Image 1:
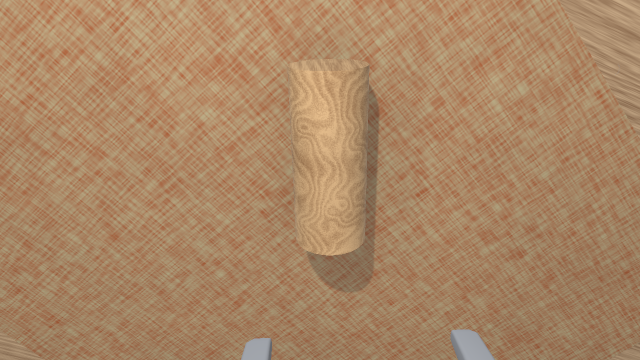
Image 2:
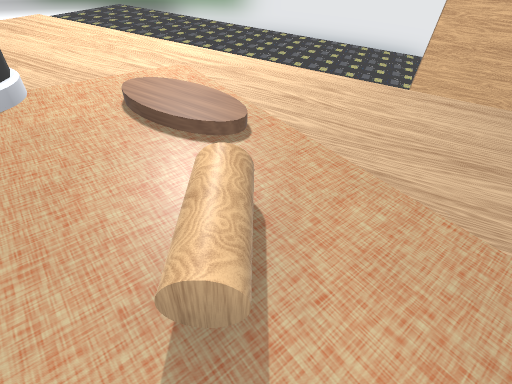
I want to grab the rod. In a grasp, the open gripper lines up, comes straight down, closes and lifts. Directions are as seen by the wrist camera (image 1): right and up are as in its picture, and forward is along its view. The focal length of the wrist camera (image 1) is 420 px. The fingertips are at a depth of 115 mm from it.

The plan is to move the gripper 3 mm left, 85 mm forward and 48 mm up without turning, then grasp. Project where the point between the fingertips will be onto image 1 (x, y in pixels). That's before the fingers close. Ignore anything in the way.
(337, 170)

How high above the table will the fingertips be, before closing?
38 mm

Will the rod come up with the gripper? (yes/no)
no
